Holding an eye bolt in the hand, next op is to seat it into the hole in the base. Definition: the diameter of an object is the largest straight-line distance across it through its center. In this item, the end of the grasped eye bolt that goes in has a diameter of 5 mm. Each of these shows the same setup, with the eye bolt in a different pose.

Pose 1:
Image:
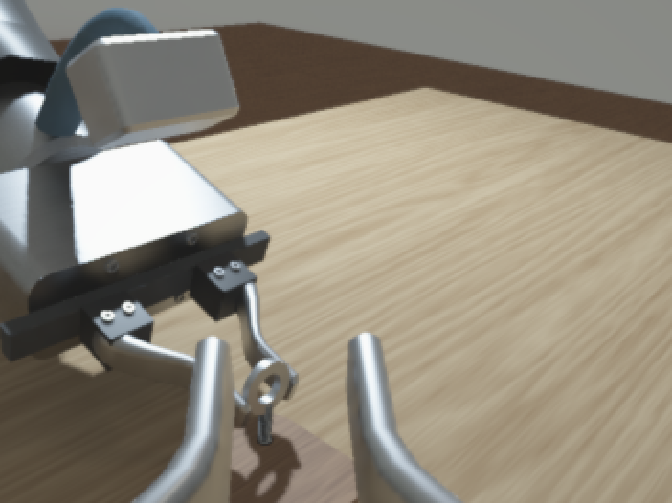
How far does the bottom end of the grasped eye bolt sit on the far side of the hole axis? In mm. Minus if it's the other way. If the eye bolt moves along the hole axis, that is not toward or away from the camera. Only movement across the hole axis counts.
0.0

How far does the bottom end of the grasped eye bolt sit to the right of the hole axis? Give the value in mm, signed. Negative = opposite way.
0.0

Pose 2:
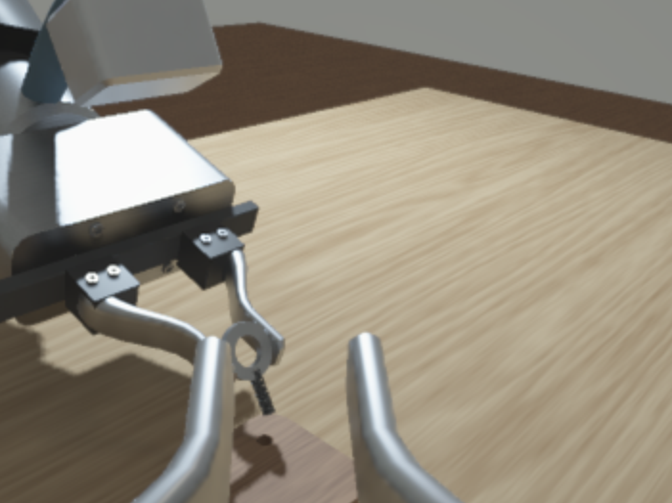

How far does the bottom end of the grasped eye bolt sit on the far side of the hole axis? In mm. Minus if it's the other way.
0.8

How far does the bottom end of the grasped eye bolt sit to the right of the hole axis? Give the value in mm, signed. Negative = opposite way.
1.3

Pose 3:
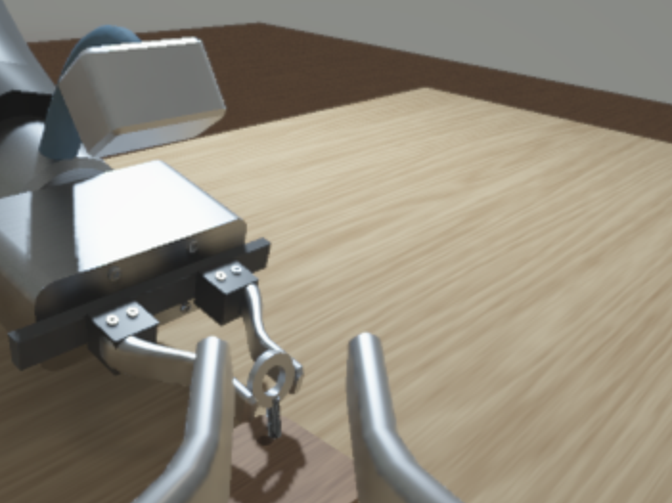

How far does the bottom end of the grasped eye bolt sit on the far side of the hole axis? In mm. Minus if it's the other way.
0.7

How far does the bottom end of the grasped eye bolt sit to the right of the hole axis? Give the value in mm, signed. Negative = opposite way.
3.5

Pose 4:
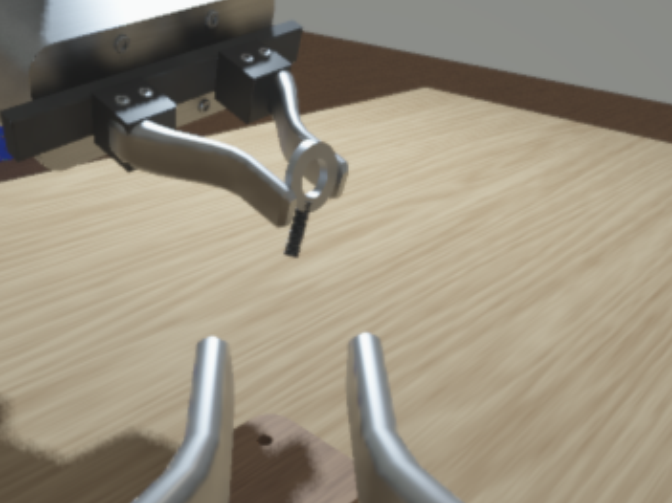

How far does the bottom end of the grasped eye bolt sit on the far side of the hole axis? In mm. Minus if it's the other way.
6.9

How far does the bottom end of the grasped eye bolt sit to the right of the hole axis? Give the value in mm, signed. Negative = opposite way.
6.2

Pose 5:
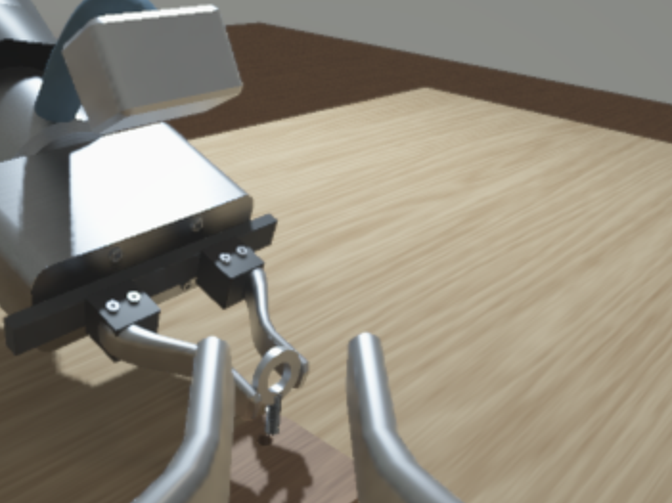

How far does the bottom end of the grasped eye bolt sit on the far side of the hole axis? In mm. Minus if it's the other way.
-2.6

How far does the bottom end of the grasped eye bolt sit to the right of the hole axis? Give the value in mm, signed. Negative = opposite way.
2.5

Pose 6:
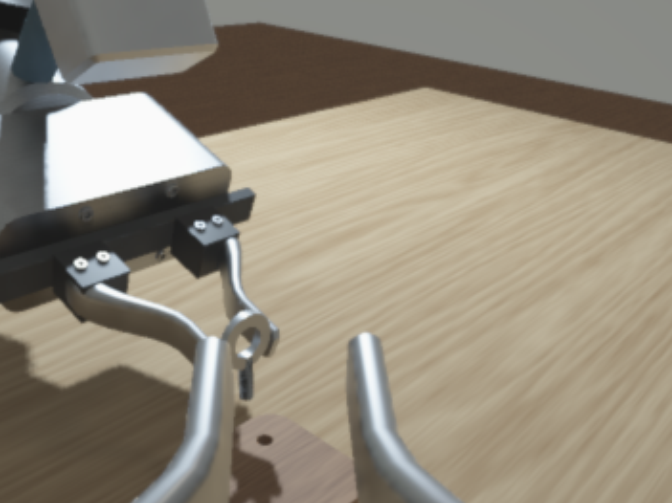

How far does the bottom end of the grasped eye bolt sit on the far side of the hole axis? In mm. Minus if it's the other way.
3.6

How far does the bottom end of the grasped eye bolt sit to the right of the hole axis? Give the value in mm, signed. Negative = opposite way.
-6.6

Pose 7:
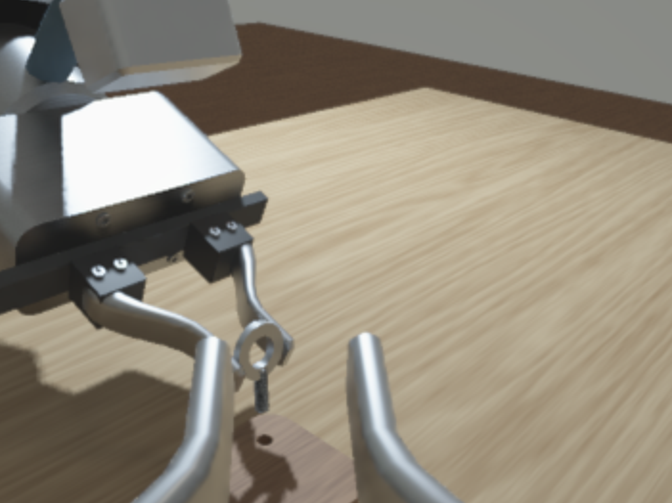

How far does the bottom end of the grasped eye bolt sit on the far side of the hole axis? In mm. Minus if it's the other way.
1.3

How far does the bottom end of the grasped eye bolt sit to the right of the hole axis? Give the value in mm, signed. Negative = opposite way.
-1.0
